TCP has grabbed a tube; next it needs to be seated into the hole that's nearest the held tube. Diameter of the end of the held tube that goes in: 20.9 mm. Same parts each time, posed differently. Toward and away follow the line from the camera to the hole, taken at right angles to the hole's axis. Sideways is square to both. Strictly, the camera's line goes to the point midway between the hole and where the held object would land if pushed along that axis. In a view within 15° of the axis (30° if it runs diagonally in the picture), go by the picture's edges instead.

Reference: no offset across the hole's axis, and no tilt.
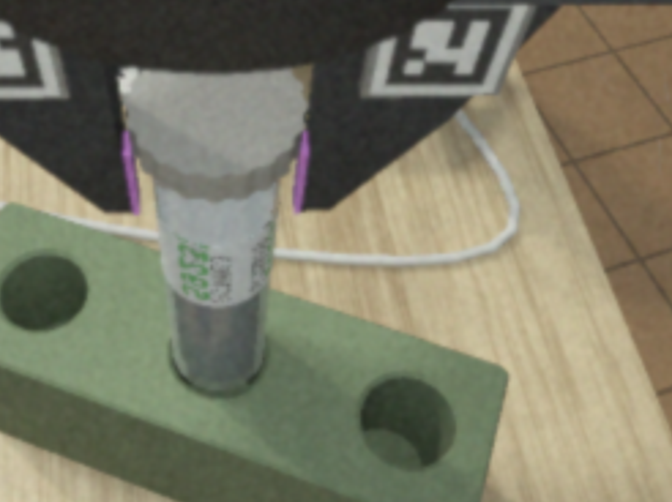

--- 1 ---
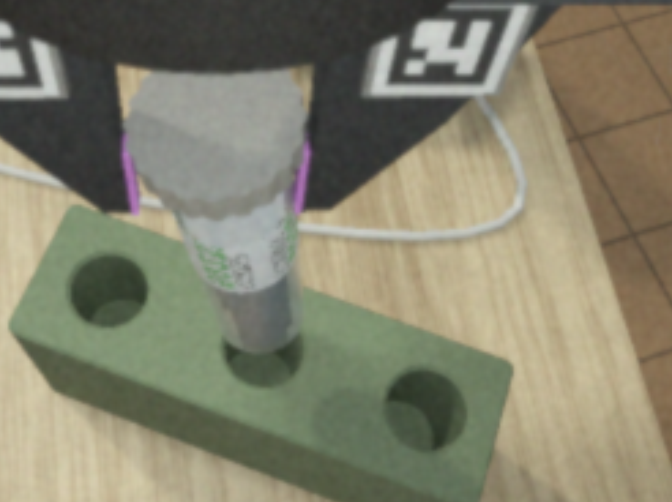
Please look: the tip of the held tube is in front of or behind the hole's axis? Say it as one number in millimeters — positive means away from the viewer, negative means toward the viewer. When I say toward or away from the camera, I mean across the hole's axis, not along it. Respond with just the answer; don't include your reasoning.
-0.9
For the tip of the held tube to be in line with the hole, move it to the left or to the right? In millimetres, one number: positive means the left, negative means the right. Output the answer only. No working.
-2.7
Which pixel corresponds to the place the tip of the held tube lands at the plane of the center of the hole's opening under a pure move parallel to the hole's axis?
x=254, y=348
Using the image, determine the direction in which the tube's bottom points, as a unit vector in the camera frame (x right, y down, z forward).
[0.11, 0.36, 0.93]

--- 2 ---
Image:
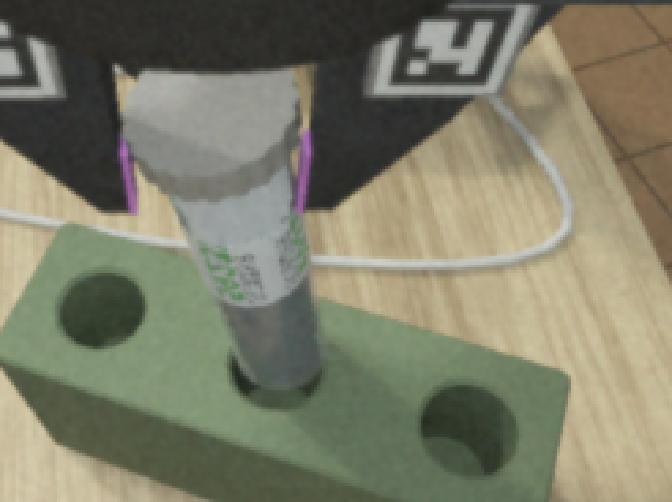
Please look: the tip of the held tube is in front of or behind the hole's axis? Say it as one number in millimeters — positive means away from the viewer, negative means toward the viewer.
+1.4
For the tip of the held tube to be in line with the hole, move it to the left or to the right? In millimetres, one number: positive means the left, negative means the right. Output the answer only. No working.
+1.3
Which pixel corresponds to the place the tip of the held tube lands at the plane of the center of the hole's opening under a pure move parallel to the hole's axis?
x=282, y=359
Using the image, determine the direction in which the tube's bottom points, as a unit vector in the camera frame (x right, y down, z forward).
[0.18, 0.50, 0.85]

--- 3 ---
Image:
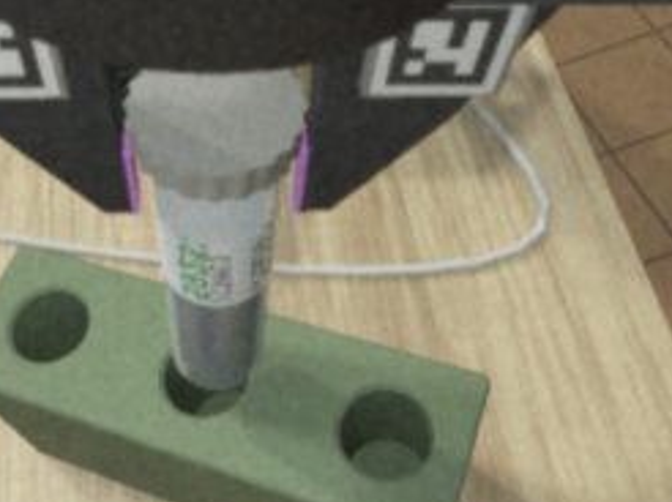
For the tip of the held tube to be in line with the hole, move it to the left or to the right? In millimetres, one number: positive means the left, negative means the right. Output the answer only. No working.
+5.3
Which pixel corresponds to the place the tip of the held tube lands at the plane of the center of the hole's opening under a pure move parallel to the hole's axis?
x=227, y=372
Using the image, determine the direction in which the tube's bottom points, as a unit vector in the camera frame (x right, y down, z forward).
[-0.01, 0.50, 0.87]
